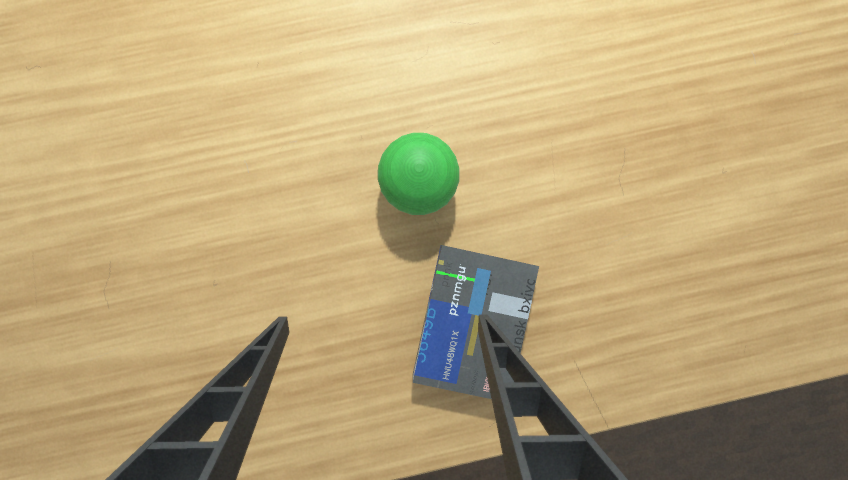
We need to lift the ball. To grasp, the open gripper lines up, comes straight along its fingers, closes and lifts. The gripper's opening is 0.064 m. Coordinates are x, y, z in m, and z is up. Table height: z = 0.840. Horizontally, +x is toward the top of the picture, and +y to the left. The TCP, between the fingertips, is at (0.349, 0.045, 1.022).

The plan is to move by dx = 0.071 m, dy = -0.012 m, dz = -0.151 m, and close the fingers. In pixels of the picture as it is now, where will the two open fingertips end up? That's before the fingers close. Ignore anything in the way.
(368, 177) and (463, 176)

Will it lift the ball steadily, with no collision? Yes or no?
Yes
